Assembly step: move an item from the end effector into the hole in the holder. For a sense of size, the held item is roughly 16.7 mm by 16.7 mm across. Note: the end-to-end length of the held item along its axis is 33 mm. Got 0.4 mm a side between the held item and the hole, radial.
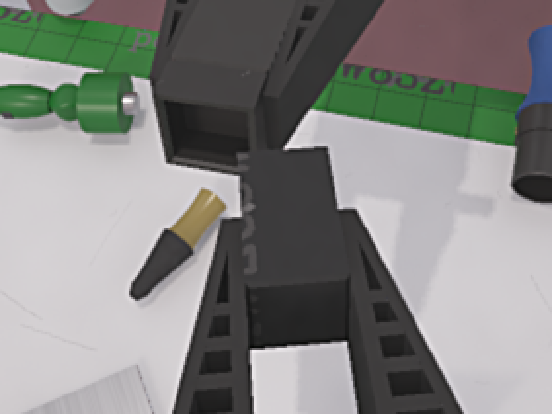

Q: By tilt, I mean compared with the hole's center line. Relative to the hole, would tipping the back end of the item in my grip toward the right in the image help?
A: No
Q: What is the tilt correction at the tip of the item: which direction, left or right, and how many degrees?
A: Right, 16°
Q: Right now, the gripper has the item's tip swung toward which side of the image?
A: Left
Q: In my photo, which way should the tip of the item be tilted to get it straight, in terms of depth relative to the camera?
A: Toward the camera
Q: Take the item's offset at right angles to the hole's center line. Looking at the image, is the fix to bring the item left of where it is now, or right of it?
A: The fix is to bring it left.
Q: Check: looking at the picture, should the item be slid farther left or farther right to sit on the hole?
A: Farther left
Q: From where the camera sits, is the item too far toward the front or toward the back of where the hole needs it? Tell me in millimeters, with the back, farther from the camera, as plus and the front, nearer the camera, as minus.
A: -12.7 mm
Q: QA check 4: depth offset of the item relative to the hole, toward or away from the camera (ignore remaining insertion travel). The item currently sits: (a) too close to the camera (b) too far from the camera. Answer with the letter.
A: a
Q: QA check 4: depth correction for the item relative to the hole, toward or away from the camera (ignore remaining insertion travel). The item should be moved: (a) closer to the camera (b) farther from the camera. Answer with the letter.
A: b
